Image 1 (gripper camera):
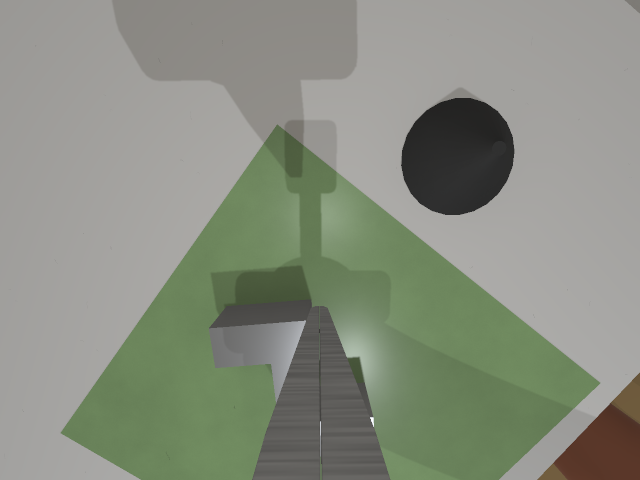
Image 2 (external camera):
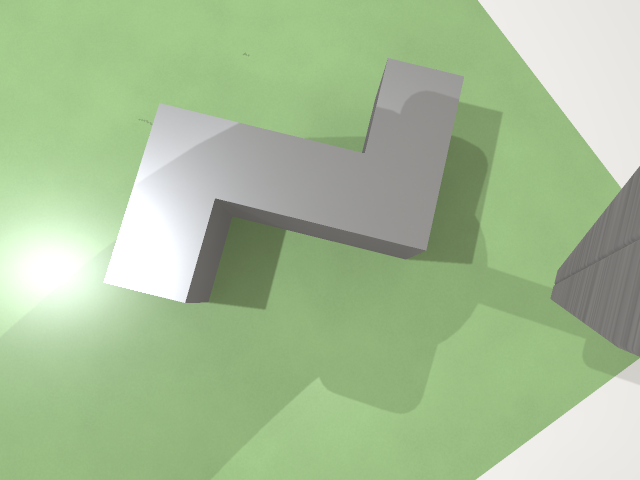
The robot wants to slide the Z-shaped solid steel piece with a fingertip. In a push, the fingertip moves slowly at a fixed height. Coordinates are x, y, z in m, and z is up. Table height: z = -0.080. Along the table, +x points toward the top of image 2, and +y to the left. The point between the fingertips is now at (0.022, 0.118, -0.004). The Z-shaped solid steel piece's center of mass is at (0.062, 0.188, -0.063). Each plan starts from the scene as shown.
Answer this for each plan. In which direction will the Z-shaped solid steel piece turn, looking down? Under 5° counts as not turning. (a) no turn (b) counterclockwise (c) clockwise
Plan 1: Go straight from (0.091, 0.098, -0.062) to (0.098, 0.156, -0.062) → b
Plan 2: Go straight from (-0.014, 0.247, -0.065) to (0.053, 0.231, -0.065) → c
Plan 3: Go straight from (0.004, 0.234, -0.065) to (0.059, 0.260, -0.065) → c
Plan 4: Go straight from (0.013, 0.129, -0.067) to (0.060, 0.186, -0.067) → b
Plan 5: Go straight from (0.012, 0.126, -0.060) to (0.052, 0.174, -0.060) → b
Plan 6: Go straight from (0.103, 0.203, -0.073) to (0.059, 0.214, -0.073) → b
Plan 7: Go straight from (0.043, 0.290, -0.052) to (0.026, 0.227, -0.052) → b
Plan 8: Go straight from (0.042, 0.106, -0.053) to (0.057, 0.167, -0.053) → a
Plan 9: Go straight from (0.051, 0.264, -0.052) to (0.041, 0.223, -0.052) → b
